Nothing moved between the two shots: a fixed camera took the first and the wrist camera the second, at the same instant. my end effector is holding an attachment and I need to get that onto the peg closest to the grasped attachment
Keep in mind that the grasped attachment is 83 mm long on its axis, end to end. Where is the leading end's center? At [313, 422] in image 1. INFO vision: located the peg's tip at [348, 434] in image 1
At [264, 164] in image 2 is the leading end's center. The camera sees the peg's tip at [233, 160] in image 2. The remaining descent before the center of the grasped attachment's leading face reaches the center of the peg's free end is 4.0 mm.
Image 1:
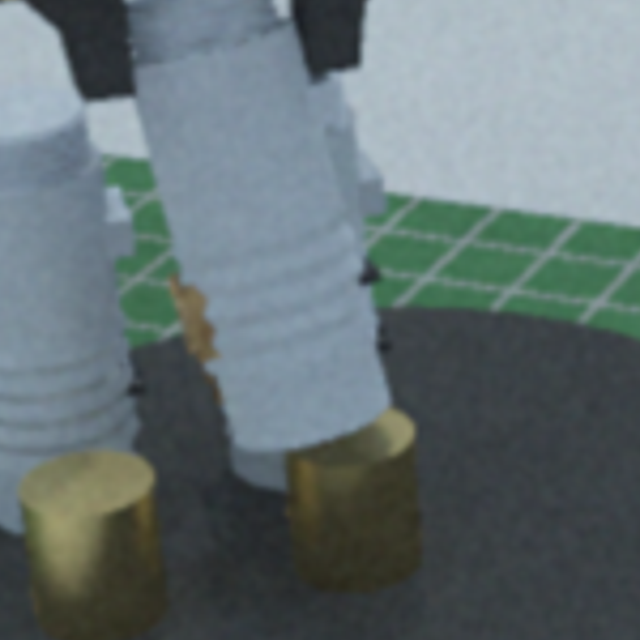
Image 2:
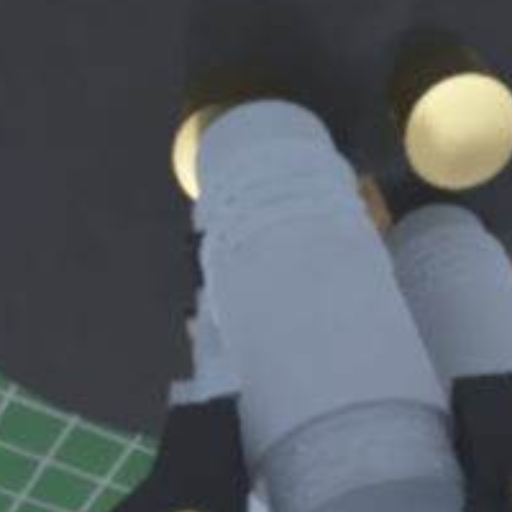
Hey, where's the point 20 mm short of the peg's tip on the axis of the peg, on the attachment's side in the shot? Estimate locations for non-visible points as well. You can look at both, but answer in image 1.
[339, 337]
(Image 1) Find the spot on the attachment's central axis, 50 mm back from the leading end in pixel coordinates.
[241, 162]
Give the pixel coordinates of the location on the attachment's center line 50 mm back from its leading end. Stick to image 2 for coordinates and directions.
[319, 346]
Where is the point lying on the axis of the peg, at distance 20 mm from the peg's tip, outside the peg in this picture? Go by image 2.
[232, 202]
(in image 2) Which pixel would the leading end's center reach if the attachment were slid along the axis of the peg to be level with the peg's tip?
[263, 156]
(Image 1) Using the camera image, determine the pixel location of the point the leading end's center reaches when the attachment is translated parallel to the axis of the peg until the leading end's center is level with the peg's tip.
[314, 441]
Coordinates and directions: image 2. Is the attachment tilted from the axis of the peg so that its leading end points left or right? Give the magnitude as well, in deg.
left, 9°
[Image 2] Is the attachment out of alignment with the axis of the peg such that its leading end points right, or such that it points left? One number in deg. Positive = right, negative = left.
-9
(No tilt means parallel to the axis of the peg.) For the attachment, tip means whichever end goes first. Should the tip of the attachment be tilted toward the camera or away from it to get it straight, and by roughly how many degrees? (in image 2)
Away from the camera, 13°
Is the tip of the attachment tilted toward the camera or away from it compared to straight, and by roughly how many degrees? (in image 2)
Toward the camera, 13°
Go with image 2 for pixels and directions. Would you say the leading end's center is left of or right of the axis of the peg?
right
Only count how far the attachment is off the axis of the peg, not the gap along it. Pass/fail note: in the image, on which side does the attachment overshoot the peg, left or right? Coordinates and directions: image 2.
Right
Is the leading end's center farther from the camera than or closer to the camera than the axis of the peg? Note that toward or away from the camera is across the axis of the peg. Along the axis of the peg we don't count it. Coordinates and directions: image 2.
closer
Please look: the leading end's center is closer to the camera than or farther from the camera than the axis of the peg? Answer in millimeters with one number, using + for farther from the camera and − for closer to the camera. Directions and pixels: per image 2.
-1
